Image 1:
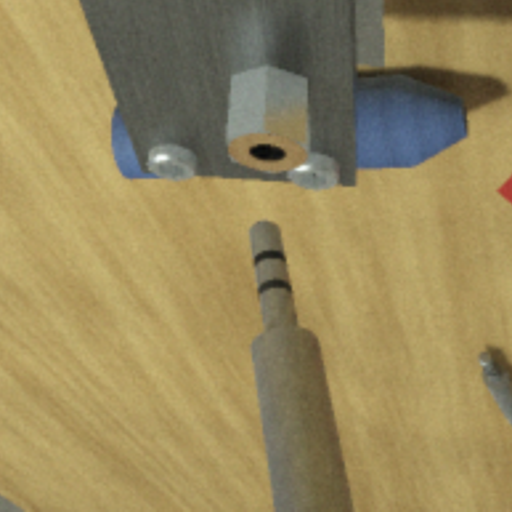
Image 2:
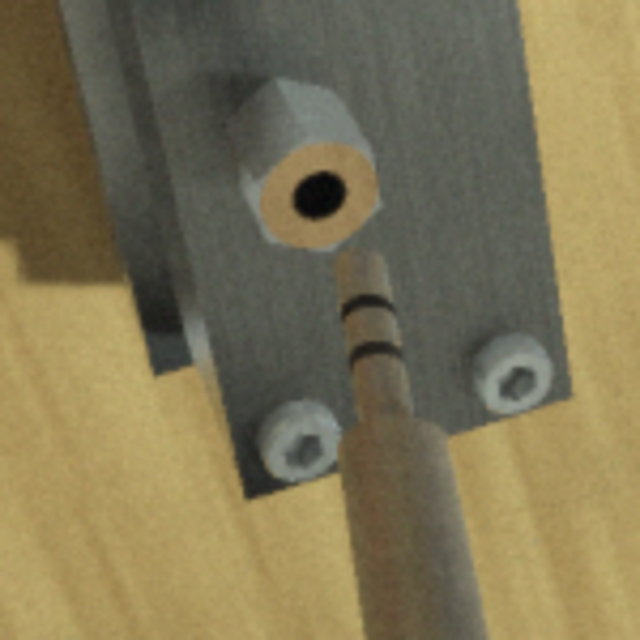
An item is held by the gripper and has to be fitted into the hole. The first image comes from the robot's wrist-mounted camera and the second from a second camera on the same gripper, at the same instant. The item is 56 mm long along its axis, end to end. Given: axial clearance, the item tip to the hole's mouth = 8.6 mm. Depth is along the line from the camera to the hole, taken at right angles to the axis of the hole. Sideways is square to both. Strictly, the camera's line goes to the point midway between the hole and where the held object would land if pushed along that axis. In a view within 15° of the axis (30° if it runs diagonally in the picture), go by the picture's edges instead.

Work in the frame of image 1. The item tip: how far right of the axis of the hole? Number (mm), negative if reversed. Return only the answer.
0.1
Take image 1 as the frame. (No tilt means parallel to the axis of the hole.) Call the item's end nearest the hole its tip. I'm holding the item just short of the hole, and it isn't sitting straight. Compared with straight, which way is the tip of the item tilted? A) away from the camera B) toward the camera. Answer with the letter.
A
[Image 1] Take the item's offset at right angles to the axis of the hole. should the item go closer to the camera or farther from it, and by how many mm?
closer to the camera, 0.8 mm
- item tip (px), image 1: (263, 227)
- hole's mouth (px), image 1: (267, 152)
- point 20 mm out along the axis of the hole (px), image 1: (257, 331)
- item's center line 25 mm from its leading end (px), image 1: (305, 461)
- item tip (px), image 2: (357, 258)
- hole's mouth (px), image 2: (319, 195)
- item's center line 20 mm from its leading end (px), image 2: (409, 544)
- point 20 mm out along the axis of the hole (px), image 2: (422, 383)
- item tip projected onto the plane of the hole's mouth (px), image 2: (317, 186)
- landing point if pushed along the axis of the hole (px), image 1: (267, 156)
